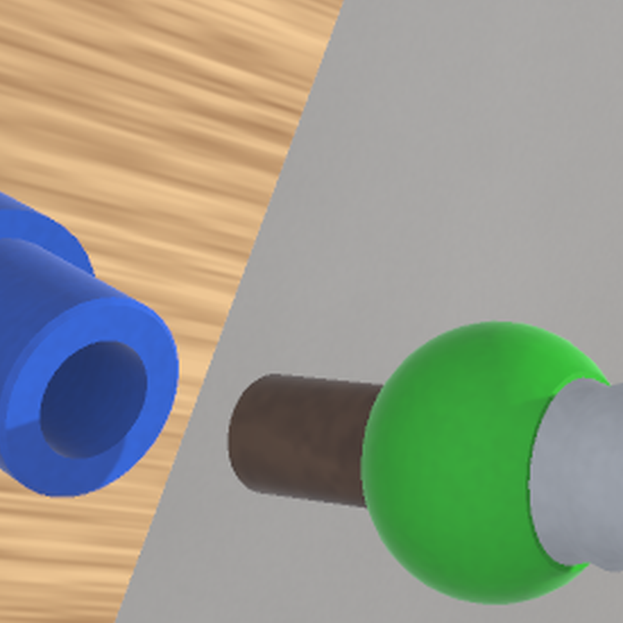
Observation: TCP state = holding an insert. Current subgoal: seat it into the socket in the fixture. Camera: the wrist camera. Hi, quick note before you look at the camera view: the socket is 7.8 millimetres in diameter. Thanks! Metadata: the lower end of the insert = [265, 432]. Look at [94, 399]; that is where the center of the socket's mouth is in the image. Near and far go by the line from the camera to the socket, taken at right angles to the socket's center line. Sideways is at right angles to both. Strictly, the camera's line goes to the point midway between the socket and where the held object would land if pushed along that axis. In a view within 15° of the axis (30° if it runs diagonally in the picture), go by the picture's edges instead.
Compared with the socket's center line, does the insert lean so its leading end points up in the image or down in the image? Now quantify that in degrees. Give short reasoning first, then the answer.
Leading end at [265, 432]
20 mm back along its center line: [526, 464]
If it were straight, that would be at [476, 557]
The difference has a component of 106.4 px up in the image
At about 17.65 px/mm, that's 106.4 / 17.65 = 6.0 mm
Its rear end leans asin(6.0 / 20) = 17° that way, so its leading end points down in the image
Answer: down, 17 degrees
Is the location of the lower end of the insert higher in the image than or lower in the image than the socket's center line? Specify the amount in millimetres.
higher, 3.7 mm
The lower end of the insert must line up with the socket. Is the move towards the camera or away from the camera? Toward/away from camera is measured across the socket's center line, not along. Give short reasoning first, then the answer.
Leading end at [265, 432], socket at [94, 399]
Gap along the axis ≈ 6.6 mm
Pushed straight in, it lands at [204, 397]
Its miss has a component of 91.5 px away from the camera
Scale that way ≈ 11.6 px/mm
Offset = 91.5 / 11.6 = 7.9 mm
Answer: towards
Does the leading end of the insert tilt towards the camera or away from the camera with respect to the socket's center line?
towards
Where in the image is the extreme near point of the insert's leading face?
[231, 410]
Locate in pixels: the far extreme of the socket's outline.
[134, 423]
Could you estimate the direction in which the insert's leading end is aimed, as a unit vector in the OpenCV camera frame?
[-0.85, 0.02, 0.53]
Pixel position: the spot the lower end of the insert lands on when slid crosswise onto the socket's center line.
[153, 437]
